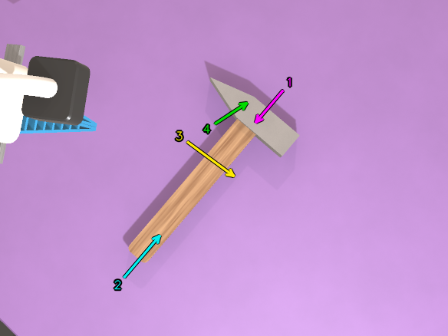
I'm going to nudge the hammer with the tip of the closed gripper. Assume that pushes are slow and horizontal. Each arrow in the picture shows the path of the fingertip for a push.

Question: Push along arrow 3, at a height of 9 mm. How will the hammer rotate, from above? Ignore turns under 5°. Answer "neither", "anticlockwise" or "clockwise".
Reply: anticlockwise
